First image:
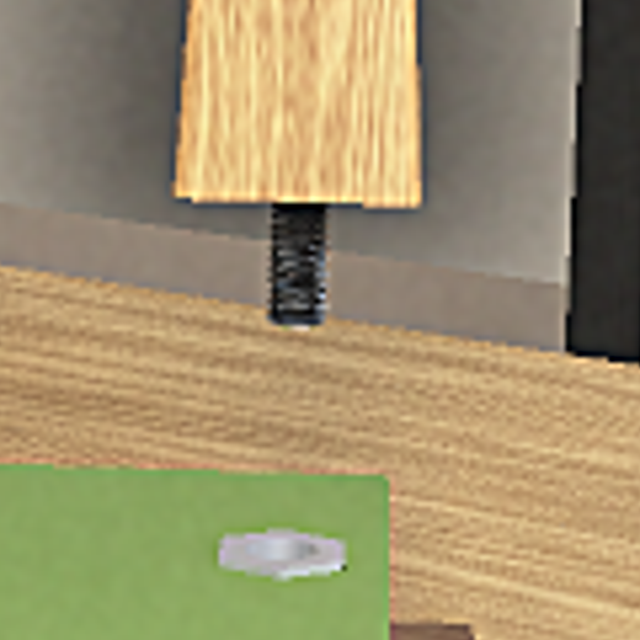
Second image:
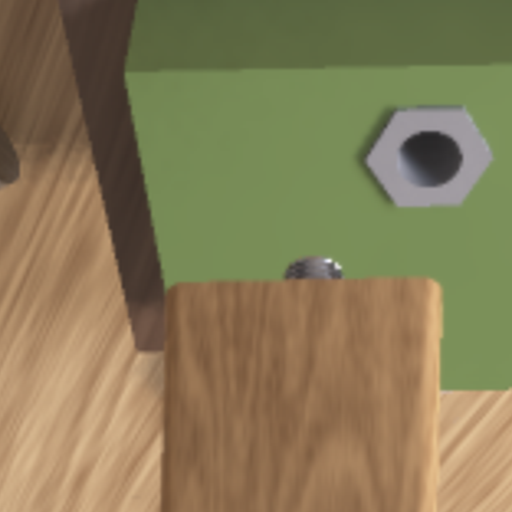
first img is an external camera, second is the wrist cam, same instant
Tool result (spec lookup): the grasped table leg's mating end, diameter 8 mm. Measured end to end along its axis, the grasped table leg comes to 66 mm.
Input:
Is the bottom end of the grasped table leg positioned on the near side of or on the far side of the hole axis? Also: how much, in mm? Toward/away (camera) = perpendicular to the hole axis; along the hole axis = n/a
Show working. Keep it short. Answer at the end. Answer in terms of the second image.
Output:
The second image: tip at (313, 279), hole at (429, 159)
The first image: tip at (295, 322), hole at (281, 549)
Let g be the gap along the axis, d the offset away from the second image's camera, and s the offset to the right in the second image
s ≈ -15.6 mm
In the second image it looks 13.3 mm out along the axis: 0.57 g + 0.82 d + 0.06 s = 13.3
In the first image it looks 29.1 mm out along the axis: 0.96 g + 0.01 d - 0.29 s = 29.1
Solving: g = 25.6 mm, d = -0.4 mm
Answer: near side, 0.4 mm
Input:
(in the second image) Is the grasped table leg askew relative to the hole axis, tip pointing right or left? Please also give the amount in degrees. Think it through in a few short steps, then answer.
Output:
Tip at (313, 279)
30 mm back along its center line: (309, 453)
If it were straight, that would be at (309, 453)
The difference has a component of 0.0 px right
At about 8.91 px/mm, that's 0.0 / 8.91 = 0.0 mm
Its rear end leans asin(0.0 / 30) = 0° that way
Answer: 0°
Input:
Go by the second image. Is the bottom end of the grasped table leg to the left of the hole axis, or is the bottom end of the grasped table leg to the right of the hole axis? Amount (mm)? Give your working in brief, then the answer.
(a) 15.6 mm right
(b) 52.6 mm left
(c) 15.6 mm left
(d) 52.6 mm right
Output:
Tip at (313, 279), hole at (429, 159)
Gap along the axis ≈ 25.7 mm
Pushed straight in, it lands at (316, 157)
Its miss has a component of 112.4 px left
Scale that way ≈ 7.22 px/mm
Offset = 112.4 / 7.22 = 15.6 mm
Answer: c
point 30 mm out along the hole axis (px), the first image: (287, 314)
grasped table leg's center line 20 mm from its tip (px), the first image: (300, 167)
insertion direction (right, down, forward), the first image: [-0.03, 0.98, 0.21]
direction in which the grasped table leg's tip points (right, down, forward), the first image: [-0.03, 0.98, 0.21]
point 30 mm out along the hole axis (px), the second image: (438, 303)
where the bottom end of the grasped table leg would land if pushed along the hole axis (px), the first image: (290, 515)
